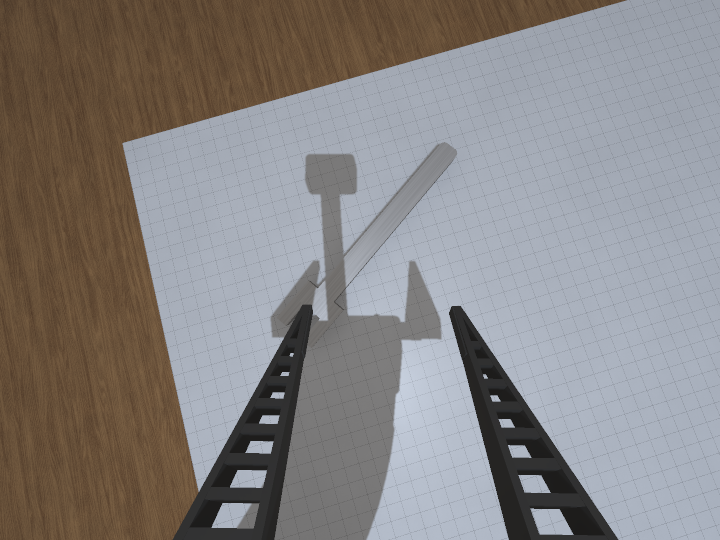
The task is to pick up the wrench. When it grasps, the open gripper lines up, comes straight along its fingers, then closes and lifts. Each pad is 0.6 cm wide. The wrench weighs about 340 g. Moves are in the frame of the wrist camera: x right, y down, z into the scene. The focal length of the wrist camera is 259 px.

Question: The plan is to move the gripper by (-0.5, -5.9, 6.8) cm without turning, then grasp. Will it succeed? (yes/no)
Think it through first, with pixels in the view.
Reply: Open fingertips: (321, 222) and (413, 222)
Their height above the table: 2.4 cm
Way in: clear.
Between the pads: nothing. They close 1.5 cm to the side of it.
Answer: no
